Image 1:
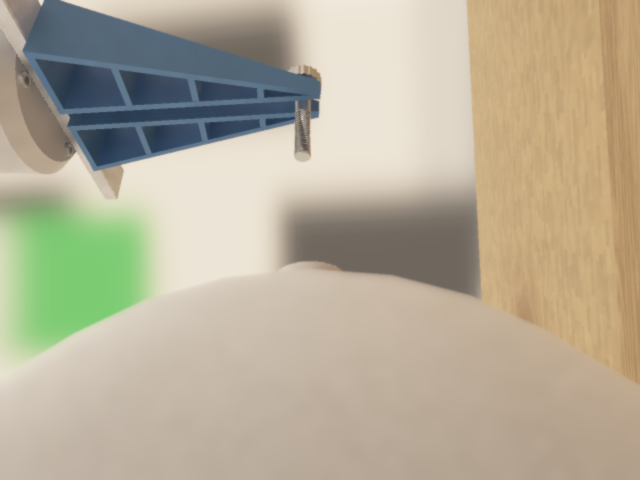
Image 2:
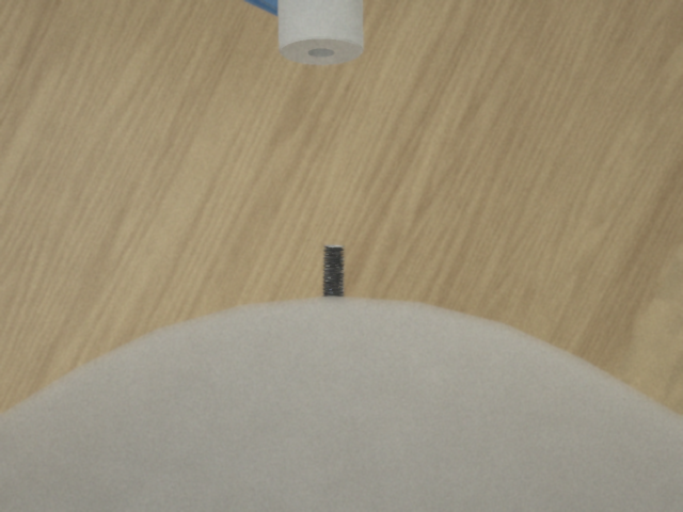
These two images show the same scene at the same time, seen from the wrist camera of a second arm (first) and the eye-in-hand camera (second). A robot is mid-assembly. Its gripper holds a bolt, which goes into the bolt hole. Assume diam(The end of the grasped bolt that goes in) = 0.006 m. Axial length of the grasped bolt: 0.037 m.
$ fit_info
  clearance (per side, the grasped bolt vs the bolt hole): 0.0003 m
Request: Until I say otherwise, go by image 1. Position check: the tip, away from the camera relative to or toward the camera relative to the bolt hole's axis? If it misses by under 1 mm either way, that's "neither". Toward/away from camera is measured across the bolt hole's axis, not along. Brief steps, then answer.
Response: Image 1: tip at (302, 157), bolt hole at (309, 276)
Image 2: tip at (334, 244), bolt hole at (321, 52)
Let g be the gap along the axis, d the offset away from image 1's camera, and s the offset to the right in image 1
s ≈ -2.2 mm
In image 1 it looks 41.4 mm out along the axis: 0.91 g - 0.42 d = 41.4
In image 2 it looks 2.5 mm across the axis (right is positive): 1.0 d - 0.02 s = 2.5
Solving: g = 46.6 mm, d = 2.5 mm
So: away
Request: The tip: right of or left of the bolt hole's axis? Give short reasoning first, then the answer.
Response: Tip at (302, 157), bolt hole at (309, 276)
Gap along the axis ≈ 46.8 mm
Pushed straight in, it lands at (302, 279)
Its miss has a component of 7.3 px left
Scale that way ≈ 3.36 px/mm
Offset = 7.3 / 3.36 = 2.2 mm
So: left
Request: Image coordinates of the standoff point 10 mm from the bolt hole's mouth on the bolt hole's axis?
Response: (309, 246)
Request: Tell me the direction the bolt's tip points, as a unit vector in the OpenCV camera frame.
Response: [0.01, 0.89, -0.45]
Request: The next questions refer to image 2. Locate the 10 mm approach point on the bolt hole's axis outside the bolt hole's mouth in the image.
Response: (321, 94)
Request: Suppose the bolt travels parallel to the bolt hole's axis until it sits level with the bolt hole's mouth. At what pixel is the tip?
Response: (331, 50)
